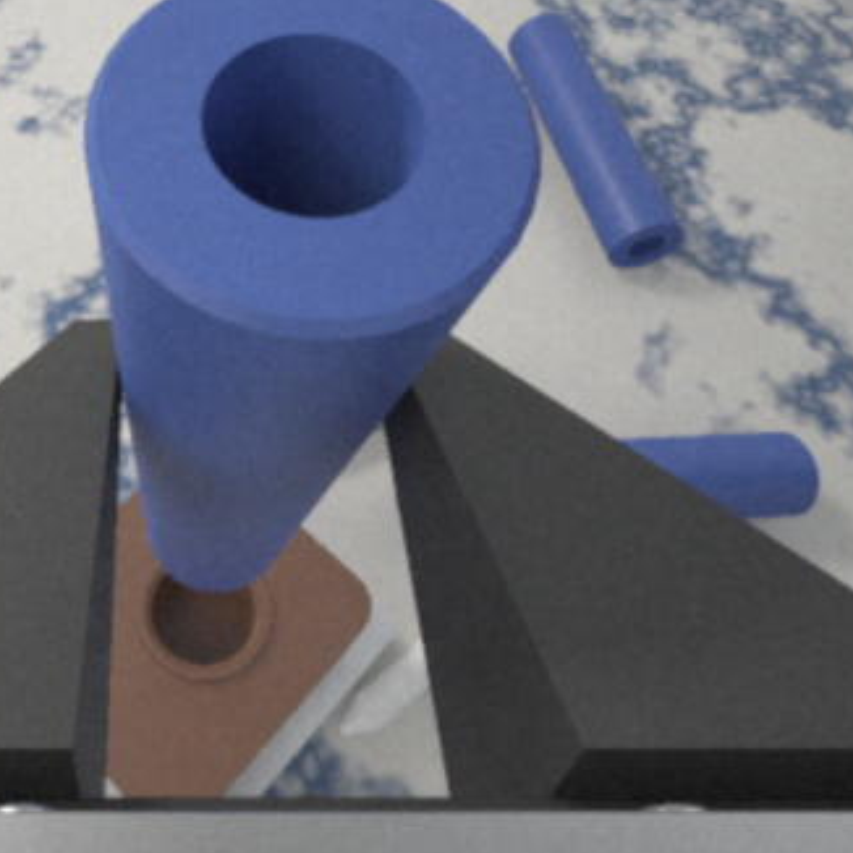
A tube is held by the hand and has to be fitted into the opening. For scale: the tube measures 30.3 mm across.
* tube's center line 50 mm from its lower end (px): (229,461)
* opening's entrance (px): (203,608)
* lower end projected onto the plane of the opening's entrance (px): (204,607)
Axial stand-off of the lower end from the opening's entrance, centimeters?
Can't tell exactly when looking along the axis: roughly 6.10 to 8.70 cm. A side view would help.
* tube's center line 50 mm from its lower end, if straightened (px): (227,413)
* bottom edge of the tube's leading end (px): (216,592)
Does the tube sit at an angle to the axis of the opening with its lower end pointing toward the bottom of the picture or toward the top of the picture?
up
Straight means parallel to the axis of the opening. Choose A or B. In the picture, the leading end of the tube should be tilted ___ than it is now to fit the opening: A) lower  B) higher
A
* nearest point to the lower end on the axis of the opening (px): (213,520)
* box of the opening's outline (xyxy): [151, 556, 256, 663]
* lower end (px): (214,520)
